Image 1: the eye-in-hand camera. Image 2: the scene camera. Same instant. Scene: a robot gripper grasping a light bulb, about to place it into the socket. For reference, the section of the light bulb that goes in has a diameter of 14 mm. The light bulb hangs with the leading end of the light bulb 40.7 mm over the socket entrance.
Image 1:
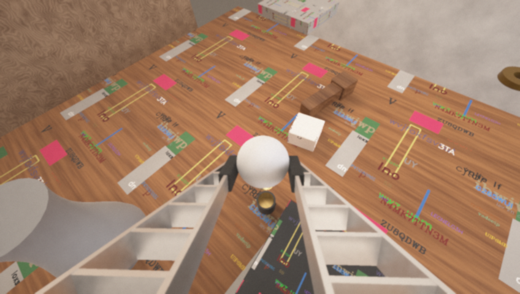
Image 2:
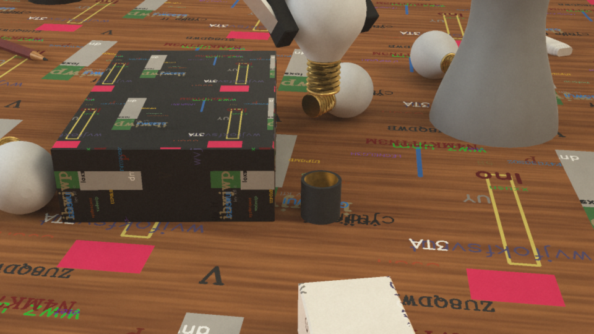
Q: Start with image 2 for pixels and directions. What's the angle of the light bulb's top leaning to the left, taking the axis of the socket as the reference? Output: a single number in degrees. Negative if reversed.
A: 0
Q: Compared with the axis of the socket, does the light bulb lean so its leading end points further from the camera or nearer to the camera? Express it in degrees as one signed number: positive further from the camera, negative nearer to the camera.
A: -1
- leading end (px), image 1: (264,182)
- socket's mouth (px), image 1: (266,199)
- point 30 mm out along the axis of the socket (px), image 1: (264,187)
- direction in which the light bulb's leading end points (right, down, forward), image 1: [0.04, 0.53, 0.85]
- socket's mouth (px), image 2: (321,179)
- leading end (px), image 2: (323,90)
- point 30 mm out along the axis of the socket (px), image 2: (323,114)
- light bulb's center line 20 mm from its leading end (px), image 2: (324,42)
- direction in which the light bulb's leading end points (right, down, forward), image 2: [0.00, 0.90, 0.44]
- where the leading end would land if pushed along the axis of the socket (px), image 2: (320,179)
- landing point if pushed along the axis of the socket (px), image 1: (266,199)
